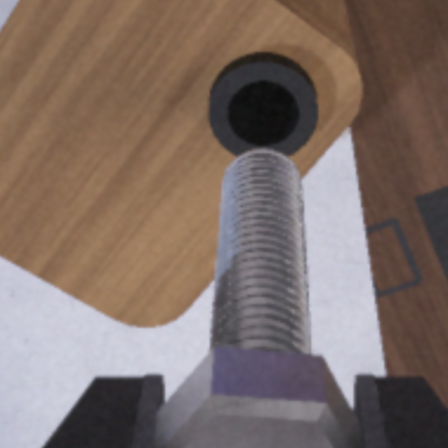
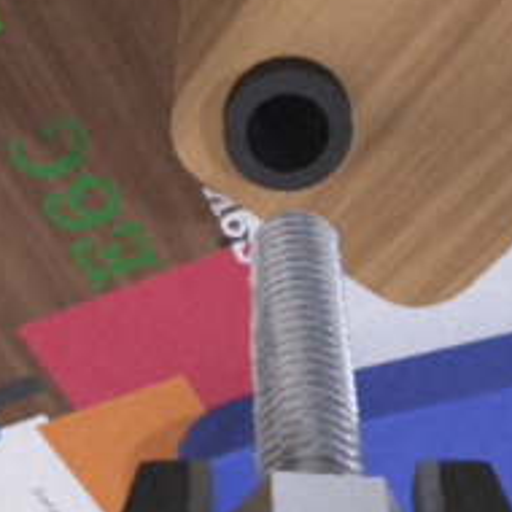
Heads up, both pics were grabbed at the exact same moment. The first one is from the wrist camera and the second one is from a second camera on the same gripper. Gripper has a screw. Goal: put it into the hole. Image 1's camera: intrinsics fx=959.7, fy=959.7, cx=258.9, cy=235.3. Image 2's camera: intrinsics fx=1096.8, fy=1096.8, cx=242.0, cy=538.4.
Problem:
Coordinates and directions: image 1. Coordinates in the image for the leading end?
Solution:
(262, 182)
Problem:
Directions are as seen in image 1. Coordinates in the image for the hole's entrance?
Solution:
(263, 114)
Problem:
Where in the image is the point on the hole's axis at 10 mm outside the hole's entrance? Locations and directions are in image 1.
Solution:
(263, 140)
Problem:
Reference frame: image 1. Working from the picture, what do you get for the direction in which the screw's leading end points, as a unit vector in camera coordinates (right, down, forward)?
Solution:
[0.01, -0.53, 0.85]
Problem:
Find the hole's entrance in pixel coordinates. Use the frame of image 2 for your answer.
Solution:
(287, 133)
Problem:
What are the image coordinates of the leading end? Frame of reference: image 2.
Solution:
(294, 246)
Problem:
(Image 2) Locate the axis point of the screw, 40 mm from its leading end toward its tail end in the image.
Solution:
(308, 461)
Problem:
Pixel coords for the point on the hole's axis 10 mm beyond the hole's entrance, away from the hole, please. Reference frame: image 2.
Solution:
(289, 169)
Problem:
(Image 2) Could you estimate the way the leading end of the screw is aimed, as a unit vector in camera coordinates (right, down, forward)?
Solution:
[-0.01, -0.76, 0.65]
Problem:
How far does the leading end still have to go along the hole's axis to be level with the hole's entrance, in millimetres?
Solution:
26.6 mm
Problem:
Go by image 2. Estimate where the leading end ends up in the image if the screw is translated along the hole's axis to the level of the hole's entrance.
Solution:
(288, 143)
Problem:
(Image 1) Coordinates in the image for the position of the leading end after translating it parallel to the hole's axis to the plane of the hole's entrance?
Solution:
(262, 106)
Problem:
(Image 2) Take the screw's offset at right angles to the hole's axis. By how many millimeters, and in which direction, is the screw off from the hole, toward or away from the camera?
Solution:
1.5 mm away from the camera
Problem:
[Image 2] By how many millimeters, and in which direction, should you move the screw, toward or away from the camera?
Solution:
1.5 mm toward the camera
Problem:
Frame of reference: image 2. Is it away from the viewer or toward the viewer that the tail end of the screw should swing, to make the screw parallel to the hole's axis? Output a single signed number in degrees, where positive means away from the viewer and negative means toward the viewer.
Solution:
0
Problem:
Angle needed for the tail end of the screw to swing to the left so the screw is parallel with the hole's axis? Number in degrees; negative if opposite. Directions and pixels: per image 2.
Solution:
0
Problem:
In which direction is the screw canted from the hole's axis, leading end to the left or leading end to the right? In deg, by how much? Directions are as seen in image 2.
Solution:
0°
